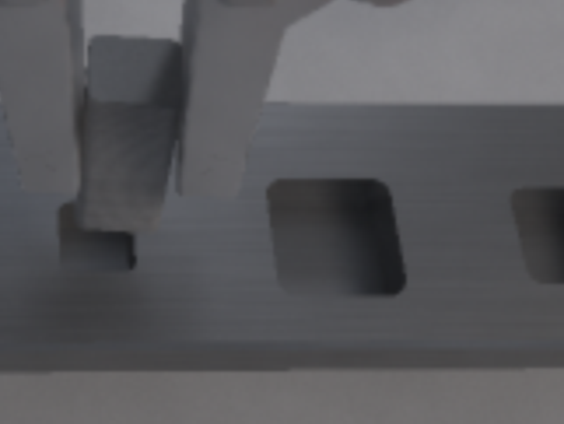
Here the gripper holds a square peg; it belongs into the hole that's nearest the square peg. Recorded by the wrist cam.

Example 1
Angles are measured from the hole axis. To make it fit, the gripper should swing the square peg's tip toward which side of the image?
Left

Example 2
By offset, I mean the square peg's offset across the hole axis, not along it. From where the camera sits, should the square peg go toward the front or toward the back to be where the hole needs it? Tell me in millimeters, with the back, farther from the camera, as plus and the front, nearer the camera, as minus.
+2 mm

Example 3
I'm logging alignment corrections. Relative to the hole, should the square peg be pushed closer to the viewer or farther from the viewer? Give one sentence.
It should be pushed farther from the viewer.

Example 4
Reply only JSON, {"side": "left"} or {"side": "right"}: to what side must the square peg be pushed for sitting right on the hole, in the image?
{"side": "left"}

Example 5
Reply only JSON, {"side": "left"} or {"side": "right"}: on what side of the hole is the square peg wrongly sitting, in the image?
{"side": "right"}

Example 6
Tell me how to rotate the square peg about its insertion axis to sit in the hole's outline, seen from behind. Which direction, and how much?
Counterclockwise, 5 degrees

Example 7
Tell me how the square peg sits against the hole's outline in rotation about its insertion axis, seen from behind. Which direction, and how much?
Clockwise, 5 degrees

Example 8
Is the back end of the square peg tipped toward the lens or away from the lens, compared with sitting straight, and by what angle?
Away from the lens, 11°
